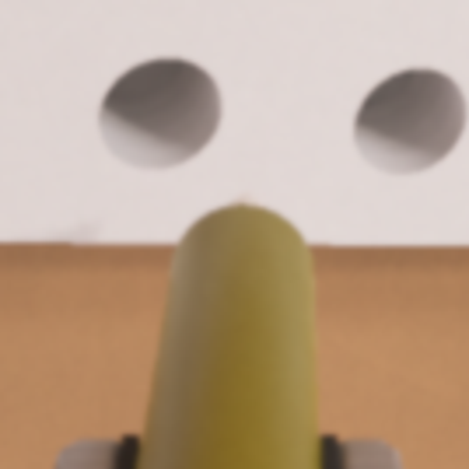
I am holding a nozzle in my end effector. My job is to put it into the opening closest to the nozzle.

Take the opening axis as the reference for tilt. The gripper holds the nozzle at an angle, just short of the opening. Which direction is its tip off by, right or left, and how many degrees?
Right, 10 degrees
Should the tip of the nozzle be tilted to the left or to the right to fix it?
The tip should be tilted to the left.
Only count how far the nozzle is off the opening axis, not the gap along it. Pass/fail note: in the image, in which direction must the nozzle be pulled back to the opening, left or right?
Left
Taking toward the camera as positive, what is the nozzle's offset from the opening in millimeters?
-3.6 mm
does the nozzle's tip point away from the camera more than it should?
yes
